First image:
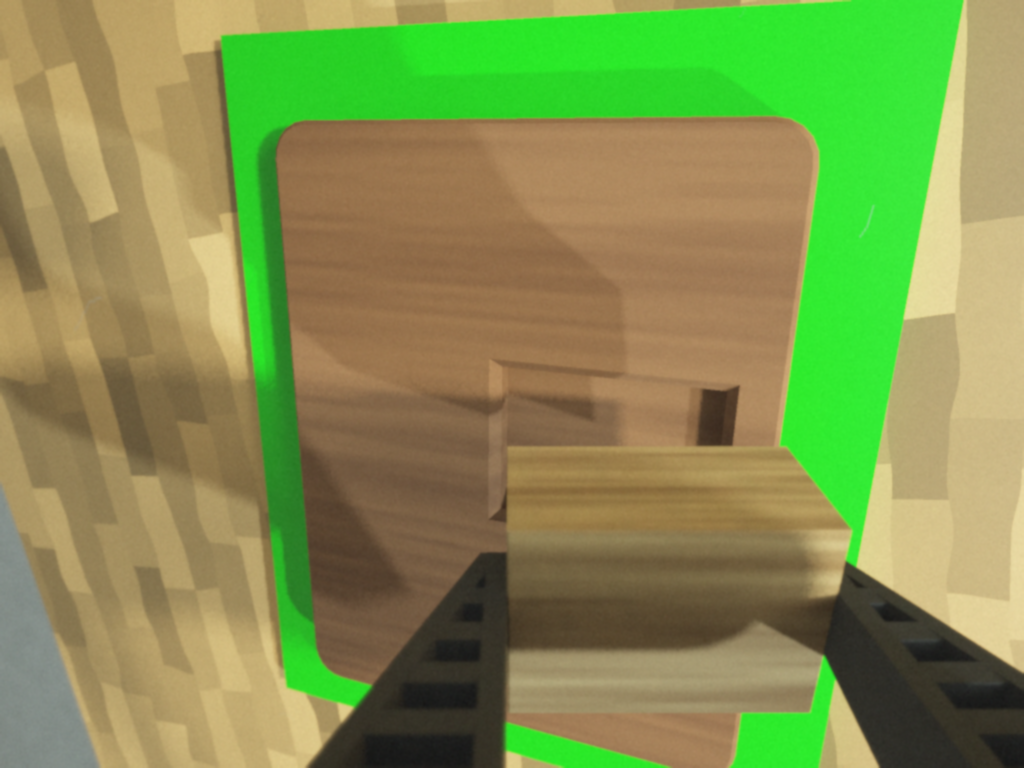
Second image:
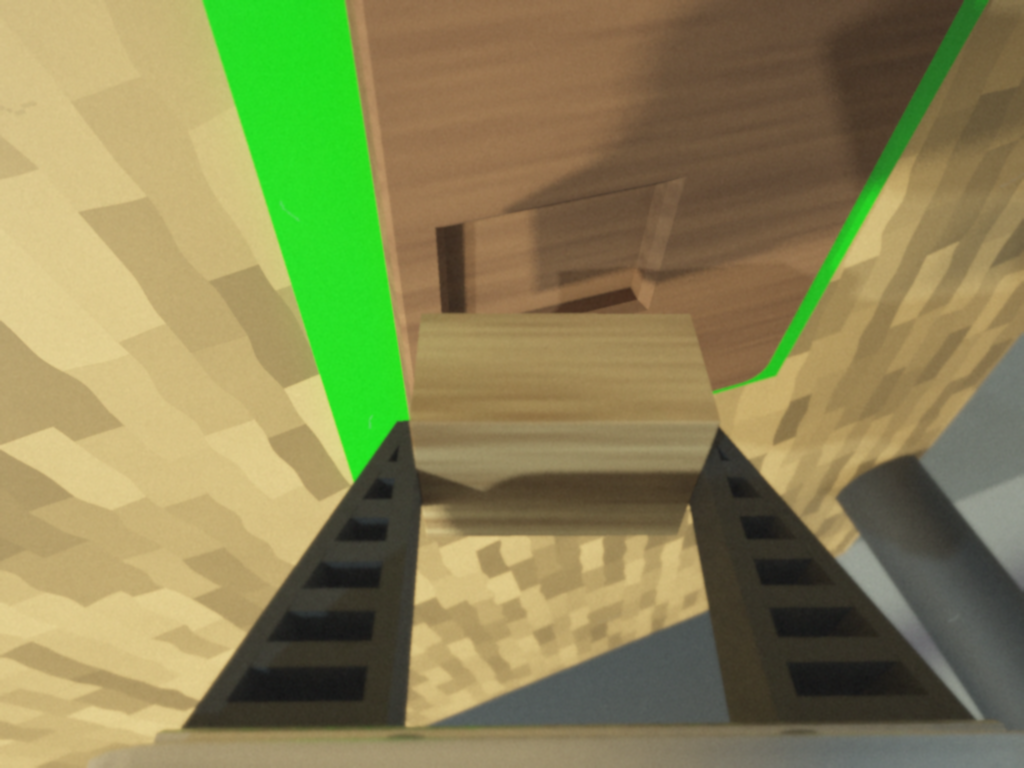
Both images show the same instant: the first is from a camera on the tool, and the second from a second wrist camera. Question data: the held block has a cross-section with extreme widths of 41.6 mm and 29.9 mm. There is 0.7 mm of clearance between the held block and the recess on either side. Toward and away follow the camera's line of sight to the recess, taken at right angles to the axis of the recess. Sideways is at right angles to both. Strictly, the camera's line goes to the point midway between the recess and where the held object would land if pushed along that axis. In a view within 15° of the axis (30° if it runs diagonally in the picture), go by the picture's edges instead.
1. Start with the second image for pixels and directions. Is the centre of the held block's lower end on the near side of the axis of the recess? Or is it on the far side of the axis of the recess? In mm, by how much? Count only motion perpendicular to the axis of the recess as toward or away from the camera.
near side, 5 mm
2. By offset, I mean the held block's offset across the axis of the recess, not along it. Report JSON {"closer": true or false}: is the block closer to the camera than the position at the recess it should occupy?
{"closer": true}
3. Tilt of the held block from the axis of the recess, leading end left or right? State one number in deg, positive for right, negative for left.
+15
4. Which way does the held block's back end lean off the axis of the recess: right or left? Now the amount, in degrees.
left, 15°
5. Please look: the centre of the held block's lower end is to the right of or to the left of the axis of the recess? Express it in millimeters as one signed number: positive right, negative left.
-10
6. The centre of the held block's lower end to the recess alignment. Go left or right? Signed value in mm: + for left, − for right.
-10
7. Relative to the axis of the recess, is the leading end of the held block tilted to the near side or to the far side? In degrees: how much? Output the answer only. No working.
far side, 13°
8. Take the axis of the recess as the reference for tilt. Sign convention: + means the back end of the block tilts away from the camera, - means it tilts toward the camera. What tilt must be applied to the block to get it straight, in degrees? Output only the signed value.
+13
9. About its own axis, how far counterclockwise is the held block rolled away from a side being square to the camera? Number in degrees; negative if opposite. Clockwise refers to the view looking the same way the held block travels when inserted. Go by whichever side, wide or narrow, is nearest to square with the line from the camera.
-6
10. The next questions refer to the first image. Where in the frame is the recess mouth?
[602, 458]
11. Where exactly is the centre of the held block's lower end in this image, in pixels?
[639, 529]
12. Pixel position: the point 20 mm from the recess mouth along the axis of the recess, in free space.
[578, 503]
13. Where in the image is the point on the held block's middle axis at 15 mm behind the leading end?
[658, 592]
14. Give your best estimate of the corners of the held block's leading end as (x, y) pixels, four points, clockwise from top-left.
[507, 445], [785, 445], [757, 604], [508, 604]
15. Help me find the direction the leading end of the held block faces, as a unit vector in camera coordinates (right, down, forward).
[0.00, -0.39, 0.92]
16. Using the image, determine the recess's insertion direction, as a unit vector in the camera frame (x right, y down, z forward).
[0.32, -0.28, 0.91]
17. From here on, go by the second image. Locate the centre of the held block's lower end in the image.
[550, 378]
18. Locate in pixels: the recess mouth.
[557, 274]
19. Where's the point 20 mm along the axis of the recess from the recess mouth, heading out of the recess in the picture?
[598, 350]
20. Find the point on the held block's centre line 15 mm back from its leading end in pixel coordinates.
[555, 448]
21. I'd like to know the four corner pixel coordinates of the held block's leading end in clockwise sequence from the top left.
[421, 312], [689, 312], [656, 432], [434, 432]
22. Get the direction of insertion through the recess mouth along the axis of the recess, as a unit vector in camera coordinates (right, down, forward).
[-0.33, -0.76, 0.56]
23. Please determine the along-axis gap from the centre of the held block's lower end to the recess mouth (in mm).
24 mm
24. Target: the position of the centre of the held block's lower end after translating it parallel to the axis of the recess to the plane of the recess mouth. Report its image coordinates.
[505, 283]
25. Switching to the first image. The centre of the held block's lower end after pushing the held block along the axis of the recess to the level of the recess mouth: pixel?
[658, 470]
